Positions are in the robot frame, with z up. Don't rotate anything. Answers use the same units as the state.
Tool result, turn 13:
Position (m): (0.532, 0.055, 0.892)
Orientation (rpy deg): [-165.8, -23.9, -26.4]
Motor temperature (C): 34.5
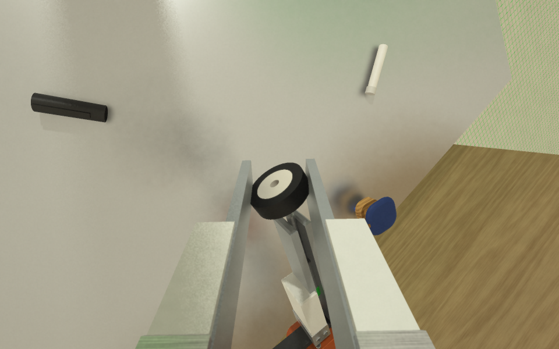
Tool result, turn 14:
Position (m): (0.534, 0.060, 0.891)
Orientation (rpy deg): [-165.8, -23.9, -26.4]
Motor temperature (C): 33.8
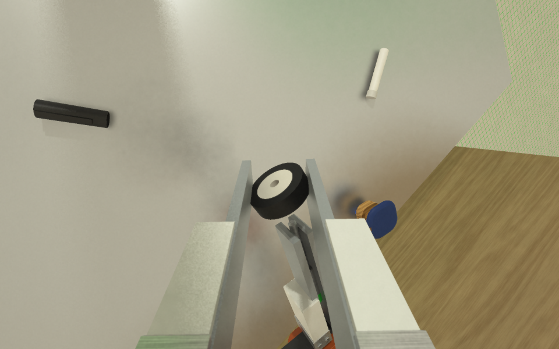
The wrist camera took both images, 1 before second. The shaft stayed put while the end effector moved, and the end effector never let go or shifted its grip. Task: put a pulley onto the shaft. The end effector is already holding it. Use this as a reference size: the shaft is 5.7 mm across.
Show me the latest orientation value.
[-165.8, -23.9, -26.4]
